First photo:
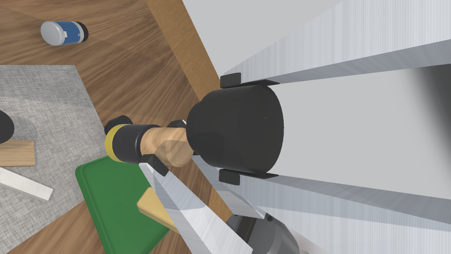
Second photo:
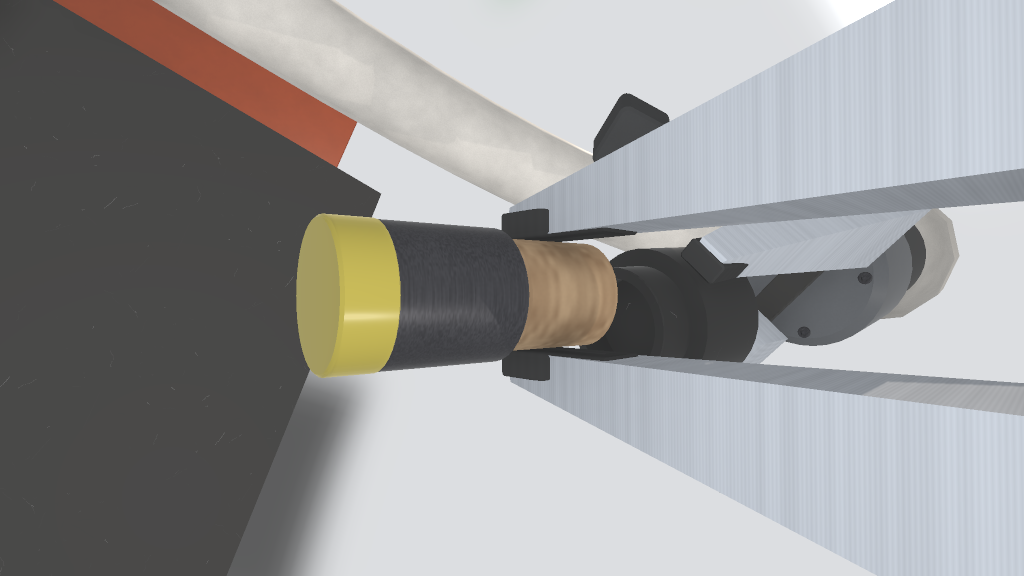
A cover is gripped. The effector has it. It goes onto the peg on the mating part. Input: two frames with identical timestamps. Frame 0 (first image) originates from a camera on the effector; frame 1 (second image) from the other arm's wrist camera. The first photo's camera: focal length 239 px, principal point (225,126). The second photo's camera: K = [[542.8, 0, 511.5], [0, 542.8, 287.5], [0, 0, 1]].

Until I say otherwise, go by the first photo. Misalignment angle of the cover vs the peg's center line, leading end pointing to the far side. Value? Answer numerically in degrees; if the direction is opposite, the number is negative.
+5
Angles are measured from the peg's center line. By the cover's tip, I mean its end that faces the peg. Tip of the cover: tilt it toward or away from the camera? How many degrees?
Toward, 5°
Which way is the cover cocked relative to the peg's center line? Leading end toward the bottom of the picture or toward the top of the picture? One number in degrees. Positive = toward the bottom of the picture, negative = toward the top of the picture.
-1
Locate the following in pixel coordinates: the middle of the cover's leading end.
(207,128)
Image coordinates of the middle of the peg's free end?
(183,147)
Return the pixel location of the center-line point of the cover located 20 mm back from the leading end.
(233,128)
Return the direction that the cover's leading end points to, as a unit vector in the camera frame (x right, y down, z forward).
[-0.77, -0.01, 0.64]
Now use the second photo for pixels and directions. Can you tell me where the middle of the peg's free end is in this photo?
(586,294)
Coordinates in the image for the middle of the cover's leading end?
(615,326)
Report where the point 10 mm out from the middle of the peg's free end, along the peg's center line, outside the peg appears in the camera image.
(615,294)
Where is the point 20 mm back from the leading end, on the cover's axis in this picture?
(659,318)
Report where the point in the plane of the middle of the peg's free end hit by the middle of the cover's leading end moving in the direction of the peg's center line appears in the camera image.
(565,328)
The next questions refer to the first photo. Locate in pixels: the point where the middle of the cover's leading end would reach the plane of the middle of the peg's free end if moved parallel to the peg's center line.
(184,127)
